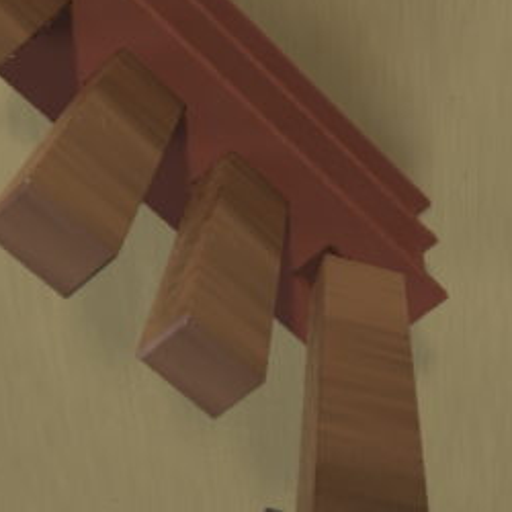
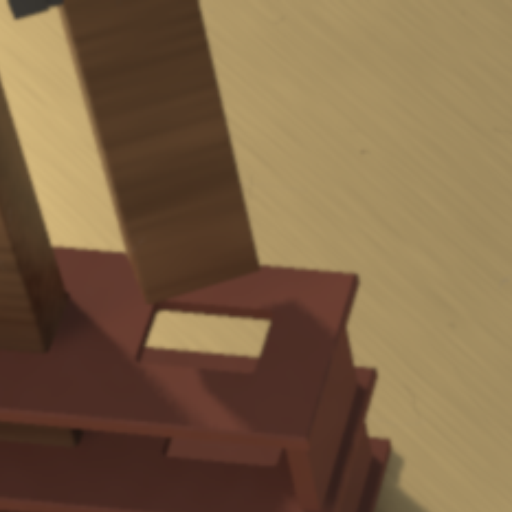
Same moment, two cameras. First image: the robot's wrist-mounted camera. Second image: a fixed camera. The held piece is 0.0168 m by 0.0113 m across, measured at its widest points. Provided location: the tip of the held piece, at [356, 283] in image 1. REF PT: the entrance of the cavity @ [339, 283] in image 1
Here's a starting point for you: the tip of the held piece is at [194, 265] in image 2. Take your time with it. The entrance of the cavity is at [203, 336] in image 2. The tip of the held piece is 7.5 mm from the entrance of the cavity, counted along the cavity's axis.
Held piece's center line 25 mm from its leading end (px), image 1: [358, 375]
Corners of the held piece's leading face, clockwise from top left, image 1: [327, 254], [400, 273], [384, 312], [313, 293]
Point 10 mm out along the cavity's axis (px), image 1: [338, 314]
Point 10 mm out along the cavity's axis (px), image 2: [191, 287]
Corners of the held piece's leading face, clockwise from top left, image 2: [132, 257], [236, 225], [257, 272], [151, 305]
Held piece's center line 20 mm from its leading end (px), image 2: [168, 163]
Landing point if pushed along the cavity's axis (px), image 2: [203, 301]
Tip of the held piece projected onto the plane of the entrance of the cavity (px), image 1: [356, 261]
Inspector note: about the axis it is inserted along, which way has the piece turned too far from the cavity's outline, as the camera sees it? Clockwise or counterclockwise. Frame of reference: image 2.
counterclockwise
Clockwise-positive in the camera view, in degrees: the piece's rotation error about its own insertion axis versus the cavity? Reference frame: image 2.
-30.5°
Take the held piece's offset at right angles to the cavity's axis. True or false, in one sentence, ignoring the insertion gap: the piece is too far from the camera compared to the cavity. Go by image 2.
True, it is too far from the camera.
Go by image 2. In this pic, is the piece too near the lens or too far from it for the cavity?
Too far
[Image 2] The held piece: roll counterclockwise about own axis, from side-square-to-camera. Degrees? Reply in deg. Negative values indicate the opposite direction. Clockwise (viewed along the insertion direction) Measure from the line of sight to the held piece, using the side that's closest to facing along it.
+5.8
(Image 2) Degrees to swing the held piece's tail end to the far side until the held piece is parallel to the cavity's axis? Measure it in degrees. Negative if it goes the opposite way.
0.0
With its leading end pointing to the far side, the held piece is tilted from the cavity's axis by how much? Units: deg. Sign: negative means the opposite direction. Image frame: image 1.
0.0
